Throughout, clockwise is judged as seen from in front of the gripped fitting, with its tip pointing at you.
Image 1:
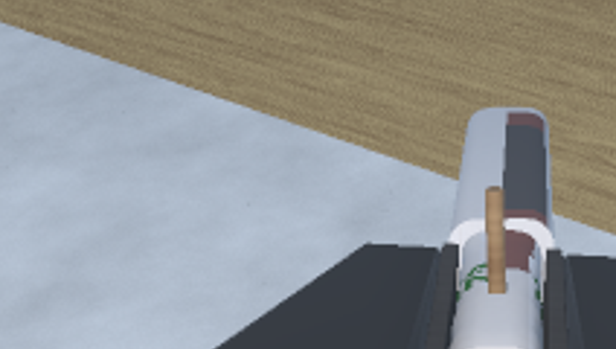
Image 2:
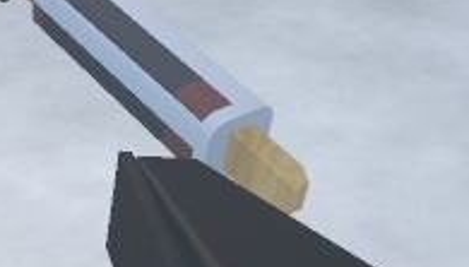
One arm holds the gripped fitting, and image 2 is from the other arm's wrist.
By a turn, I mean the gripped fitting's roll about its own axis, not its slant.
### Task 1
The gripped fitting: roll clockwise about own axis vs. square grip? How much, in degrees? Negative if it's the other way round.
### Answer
+4
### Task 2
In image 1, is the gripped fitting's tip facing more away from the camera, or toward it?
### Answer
away
